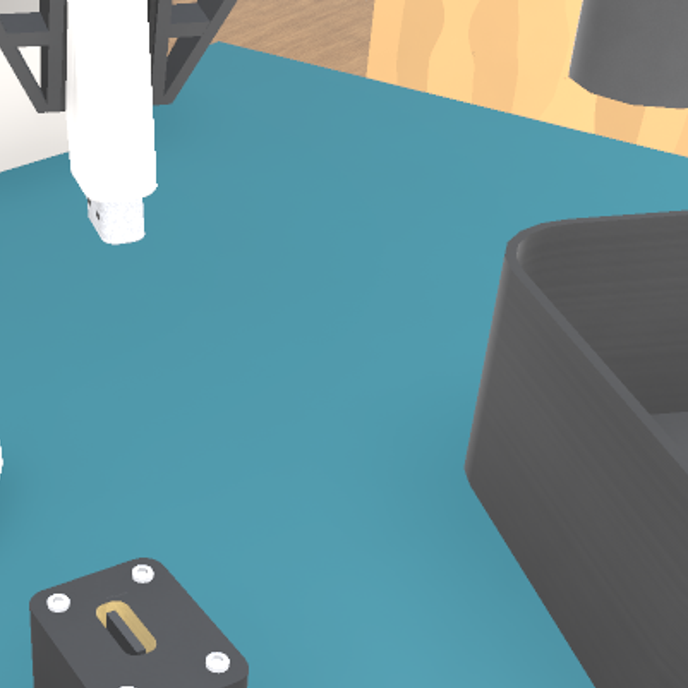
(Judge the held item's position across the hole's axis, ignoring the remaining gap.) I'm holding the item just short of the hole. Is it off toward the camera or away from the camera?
It's off toward the camera.
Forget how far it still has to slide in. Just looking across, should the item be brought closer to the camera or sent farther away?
farther away
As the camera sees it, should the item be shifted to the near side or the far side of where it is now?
the far side
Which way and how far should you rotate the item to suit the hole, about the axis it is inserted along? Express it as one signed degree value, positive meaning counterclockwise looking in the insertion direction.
+16°
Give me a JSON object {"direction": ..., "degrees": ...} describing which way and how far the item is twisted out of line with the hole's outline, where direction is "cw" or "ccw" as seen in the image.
{"direction": "cw", "degrees": 16}
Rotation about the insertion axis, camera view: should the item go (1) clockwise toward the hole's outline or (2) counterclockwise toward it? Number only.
2
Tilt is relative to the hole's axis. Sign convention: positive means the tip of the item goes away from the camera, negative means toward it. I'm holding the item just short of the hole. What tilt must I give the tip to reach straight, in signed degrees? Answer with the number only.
5
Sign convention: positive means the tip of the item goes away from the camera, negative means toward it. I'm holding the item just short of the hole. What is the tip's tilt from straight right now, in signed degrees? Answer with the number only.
-5
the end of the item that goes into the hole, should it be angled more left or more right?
left
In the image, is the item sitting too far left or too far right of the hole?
Left
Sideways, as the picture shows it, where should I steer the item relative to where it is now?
Further right
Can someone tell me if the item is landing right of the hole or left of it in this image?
It's landing left of it.
